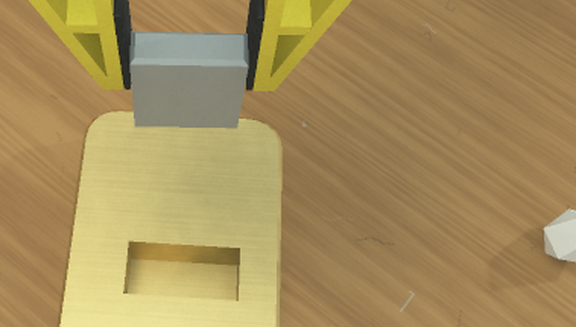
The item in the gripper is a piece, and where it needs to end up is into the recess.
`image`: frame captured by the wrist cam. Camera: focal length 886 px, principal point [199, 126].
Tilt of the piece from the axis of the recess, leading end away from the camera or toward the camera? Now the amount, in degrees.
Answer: 6° away

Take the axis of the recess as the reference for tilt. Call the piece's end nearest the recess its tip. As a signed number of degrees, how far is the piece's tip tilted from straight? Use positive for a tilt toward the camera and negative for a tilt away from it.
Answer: -6°

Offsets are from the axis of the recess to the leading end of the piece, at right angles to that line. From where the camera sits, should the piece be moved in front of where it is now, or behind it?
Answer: in front

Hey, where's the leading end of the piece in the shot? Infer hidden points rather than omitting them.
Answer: [186, 114]

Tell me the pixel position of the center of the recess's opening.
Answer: [182, 270]

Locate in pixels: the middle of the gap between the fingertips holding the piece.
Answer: [188, 63]

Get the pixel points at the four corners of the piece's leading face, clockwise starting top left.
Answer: [139, 102], [232, 104], [232, 126], [139, 124]

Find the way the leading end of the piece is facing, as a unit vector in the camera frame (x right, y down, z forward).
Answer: [-0.03, 0.40, 0.92]

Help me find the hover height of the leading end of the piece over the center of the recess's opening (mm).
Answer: 55

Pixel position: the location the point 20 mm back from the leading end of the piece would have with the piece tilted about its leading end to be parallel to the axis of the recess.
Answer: [186, 67]

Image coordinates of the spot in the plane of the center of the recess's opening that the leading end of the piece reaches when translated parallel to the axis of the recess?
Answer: [184, 209]
